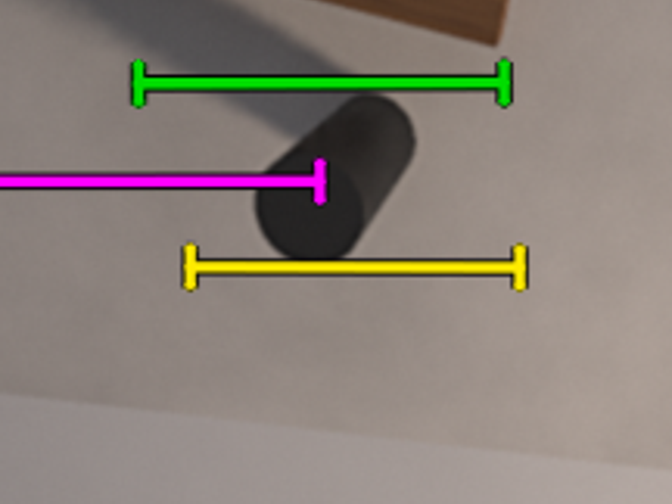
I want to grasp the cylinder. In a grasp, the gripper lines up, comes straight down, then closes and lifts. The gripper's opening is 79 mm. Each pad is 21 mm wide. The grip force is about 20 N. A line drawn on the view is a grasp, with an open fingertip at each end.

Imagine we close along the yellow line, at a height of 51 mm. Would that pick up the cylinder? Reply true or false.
false
